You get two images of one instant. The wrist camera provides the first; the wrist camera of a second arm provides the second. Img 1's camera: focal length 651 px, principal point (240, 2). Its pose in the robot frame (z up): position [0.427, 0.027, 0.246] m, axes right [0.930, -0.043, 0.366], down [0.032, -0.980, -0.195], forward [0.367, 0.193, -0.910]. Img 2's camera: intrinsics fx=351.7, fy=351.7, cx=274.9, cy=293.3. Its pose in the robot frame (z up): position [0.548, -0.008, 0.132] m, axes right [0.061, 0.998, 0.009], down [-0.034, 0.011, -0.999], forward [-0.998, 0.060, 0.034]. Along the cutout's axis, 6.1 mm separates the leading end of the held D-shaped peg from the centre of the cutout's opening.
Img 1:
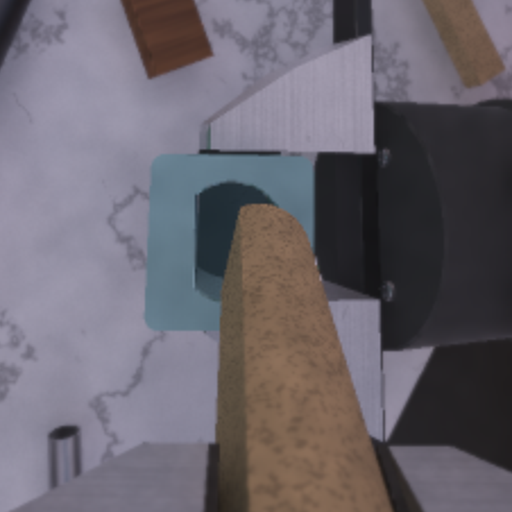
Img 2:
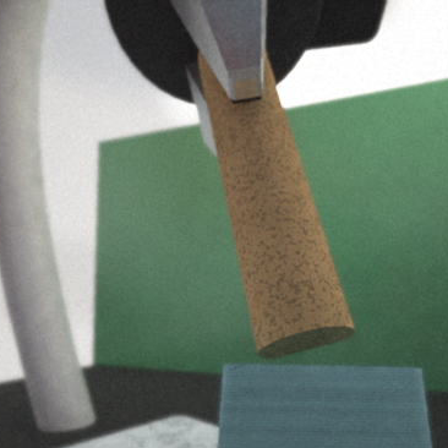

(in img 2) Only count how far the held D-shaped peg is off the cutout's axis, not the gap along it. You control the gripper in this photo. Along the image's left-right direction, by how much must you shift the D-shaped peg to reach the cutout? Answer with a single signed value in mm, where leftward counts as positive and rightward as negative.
-1.3 mm

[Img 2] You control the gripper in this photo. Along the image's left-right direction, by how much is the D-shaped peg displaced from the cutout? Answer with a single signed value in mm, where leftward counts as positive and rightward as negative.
+1.3 mm

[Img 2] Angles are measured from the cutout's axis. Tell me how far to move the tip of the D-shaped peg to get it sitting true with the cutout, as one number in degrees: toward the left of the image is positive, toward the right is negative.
14°

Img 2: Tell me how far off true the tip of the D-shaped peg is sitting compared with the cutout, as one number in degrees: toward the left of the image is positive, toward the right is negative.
-14°

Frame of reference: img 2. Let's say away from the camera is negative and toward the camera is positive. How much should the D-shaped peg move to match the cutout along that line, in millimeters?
-5.4 mm

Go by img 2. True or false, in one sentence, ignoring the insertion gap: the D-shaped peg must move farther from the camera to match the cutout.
True, it must move farther from the camera.

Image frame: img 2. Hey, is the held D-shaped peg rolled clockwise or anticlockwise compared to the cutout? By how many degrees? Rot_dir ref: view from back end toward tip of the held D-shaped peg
12 degrees clockwise
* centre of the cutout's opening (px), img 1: (231, 240)
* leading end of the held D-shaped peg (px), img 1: (259, 255)
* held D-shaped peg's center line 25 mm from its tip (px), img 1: (265, 319)
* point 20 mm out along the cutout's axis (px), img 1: (234, 255)
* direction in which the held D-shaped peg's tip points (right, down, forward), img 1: [-0.01, -0.01, 1.00]
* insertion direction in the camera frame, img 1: [-0.04, 0.23, 0.97]
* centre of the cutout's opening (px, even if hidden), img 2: (313, 378)
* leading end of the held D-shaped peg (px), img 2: (306, 344)
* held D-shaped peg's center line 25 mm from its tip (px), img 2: (278, 239)
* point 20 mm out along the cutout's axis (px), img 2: (311, 289)
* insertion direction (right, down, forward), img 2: [-0.02, 0.93, -0.36]
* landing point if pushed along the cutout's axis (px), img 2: (306, 375)
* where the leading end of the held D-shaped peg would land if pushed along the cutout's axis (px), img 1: (257, 250)
